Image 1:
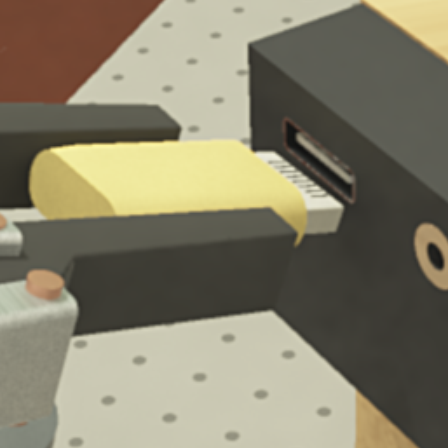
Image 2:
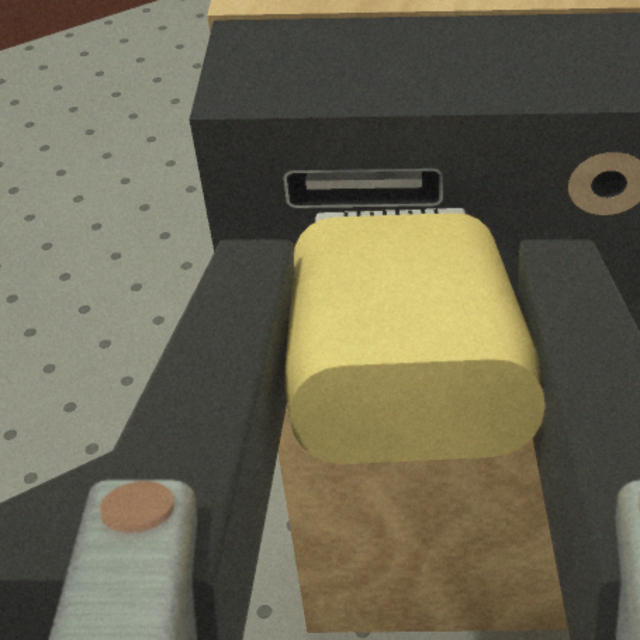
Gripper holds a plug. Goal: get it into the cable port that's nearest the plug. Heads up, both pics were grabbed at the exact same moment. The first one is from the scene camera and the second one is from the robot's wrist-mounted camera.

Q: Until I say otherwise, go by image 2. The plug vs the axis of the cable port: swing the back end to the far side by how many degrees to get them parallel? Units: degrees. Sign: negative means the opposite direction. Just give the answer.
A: 21

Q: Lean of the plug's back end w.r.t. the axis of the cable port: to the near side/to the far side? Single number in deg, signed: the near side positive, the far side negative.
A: 21

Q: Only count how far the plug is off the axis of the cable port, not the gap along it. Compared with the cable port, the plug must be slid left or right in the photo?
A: Left

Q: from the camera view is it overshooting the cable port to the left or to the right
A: to the right

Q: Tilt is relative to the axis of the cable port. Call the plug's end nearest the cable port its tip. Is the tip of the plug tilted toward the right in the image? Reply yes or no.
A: no

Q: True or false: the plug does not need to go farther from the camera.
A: True

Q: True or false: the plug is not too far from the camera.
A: False
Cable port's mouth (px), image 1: (318, 159)
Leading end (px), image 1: (304, 191)
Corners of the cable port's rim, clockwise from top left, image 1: (285, 118), (353, 174), (353, 202), (285, 146)
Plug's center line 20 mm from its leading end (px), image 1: (203, 197)
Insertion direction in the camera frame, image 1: [0.85, -0.35, 0.40]
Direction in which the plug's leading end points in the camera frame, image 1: [0.76, -0.09, 0.65]
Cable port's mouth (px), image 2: (363, 188)
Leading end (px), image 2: (390, 226)
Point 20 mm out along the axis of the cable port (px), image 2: (358, 305)
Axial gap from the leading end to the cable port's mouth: 5 mm
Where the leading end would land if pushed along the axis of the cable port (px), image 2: (391, 200)
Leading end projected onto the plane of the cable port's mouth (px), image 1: (330, 181)

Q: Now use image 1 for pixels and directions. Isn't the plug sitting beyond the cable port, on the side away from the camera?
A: No
